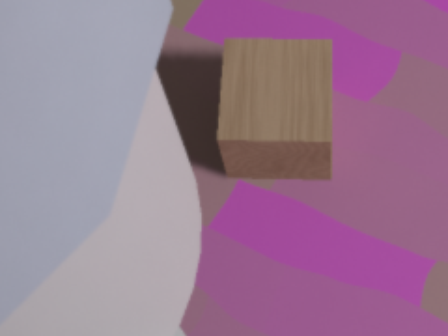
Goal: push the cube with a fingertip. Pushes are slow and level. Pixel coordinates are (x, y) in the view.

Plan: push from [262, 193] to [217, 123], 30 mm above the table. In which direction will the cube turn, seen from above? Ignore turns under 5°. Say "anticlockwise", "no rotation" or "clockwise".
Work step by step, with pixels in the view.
In the view, it goes mostly up.
The center of mass is at [278, 110]. Projected to the push's height, it's at [277, 95].
The push's line passes left of the center of mass.
Pushing up, left of the center of mass, turns it clockwise.
Answer: clockwise
